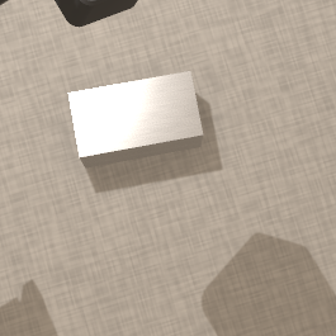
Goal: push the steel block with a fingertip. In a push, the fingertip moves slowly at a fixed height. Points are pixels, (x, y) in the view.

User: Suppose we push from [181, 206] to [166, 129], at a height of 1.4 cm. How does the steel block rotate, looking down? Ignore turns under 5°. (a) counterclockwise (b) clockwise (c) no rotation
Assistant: a
